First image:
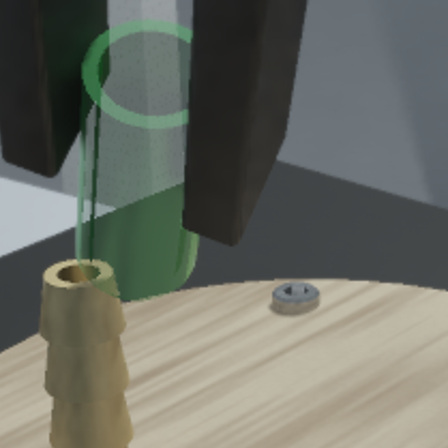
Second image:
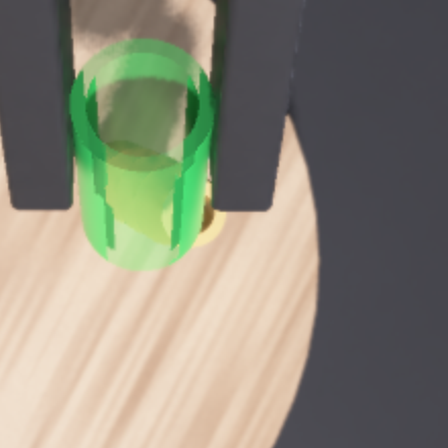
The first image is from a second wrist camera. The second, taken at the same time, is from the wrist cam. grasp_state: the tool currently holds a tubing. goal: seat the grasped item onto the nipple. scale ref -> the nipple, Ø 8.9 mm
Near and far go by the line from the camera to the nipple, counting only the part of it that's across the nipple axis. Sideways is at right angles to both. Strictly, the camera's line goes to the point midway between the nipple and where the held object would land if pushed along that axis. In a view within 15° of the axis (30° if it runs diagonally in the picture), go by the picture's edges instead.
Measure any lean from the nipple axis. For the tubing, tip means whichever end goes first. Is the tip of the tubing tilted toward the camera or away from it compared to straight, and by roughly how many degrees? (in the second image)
Away from the camera, 29°
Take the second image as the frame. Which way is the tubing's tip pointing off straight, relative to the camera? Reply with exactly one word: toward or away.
away
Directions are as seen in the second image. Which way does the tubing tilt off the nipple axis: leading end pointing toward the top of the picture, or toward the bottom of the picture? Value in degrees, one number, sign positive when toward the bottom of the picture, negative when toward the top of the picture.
18
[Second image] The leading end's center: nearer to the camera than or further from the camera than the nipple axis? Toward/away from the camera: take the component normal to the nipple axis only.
nearer
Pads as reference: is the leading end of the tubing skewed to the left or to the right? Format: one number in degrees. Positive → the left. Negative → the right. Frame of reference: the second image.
0
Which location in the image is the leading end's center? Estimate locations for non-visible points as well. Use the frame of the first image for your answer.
(136, 251)
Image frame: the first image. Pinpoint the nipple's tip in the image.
(78, 273)
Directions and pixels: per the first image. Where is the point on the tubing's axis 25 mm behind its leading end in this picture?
(151, 90)
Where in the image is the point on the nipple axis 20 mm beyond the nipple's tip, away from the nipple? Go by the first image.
(62, 83)
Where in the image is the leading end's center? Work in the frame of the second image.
(142, 214)
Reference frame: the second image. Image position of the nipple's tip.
(194, 213)
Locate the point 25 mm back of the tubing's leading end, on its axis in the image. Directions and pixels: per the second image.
(142, 115)
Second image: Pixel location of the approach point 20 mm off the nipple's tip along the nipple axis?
(269, 248)
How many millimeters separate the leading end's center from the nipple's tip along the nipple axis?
3.3 mm
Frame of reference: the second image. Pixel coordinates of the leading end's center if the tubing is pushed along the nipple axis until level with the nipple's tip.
(132, 209)
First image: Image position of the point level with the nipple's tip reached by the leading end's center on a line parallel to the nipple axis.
(138, 281)
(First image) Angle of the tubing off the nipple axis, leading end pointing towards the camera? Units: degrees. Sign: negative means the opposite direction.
-33
